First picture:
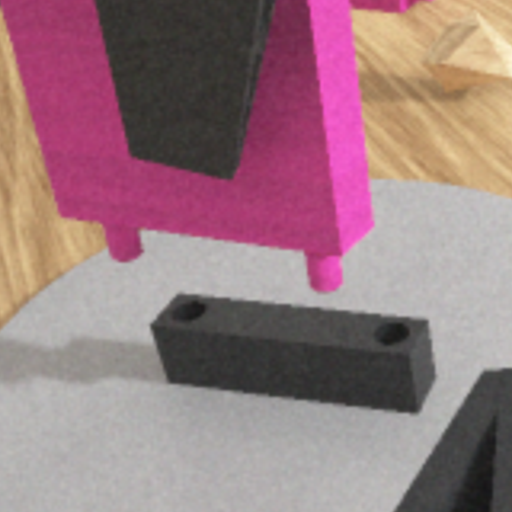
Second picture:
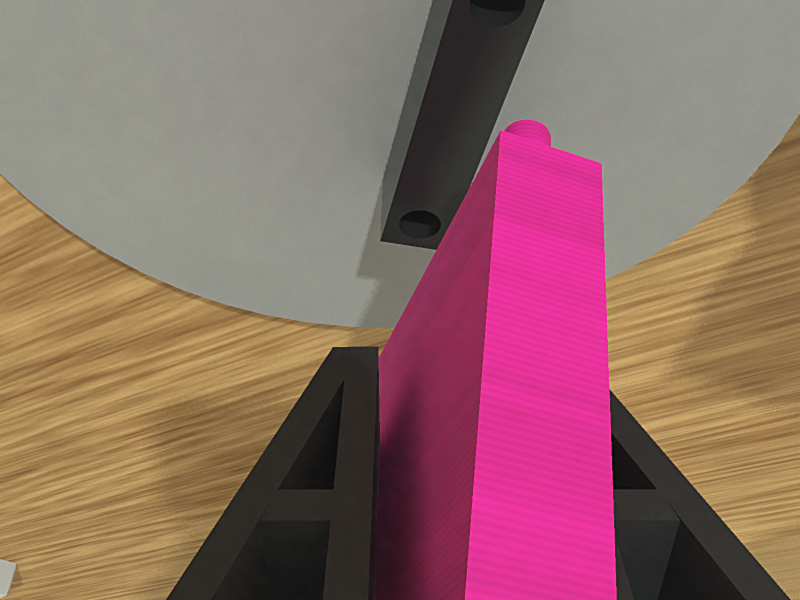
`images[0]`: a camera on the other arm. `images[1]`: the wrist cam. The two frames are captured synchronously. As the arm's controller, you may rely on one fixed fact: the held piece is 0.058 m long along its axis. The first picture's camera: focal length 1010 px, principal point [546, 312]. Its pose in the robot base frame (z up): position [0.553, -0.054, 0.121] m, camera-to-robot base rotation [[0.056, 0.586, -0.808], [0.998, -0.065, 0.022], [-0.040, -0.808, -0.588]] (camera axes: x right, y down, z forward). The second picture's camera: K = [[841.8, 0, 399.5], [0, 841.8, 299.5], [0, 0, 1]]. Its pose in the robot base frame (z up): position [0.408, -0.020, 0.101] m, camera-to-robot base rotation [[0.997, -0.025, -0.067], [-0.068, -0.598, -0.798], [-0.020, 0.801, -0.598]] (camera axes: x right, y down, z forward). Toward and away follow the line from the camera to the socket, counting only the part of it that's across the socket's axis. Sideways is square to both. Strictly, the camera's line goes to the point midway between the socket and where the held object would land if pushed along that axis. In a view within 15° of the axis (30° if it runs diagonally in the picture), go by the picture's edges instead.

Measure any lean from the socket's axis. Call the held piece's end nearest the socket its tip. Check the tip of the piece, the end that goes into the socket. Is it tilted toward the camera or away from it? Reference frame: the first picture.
Toward the camera
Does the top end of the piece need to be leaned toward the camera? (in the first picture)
Yes
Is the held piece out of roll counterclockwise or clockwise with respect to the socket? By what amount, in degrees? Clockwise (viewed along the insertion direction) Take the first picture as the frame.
clockwise, 5°
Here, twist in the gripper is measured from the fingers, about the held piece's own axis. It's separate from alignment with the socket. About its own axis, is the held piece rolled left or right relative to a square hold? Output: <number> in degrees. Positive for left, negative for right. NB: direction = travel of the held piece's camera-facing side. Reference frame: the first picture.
17
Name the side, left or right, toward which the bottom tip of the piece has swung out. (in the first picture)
left
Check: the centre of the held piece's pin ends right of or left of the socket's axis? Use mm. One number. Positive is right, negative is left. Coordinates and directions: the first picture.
-8.2
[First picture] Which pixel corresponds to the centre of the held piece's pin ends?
[224, 271]
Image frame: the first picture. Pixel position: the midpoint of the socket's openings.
[288, 322]
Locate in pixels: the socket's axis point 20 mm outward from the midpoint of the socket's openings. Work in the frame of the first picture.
[265, 224]
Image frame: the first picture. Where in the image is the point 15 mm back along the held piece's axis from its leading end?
[207, 188]
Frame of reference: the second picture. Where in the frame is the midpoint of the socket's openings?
[453, 129]
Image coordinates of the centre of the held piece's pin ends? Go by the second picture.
[466, 240]
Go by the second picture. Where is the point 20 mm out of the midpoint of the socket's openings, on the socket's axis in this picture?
[456, 245]
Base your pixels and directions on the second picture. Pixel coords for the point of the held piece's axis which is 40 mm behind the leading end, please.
[436, 532]
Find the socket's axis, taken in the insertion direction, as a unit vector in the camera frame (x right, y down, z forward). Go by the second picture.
[0.02, -0.80, 0.60]
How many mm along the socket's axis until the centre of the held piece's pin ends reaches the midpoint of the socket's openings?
12.3 mm
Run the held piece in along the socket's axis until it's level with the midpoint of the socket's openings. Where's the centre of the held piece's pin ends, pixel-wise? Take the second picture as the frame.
[463, 173]
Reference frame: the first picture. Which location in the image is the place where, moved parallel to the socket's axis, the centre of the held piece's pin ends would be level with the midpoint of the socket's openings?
[240, 329]
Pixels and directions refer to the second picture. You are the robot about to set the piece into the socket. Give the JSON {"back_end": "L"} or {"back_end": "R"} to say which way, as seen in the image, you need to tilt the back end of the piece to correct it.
{"back_end": "R"}
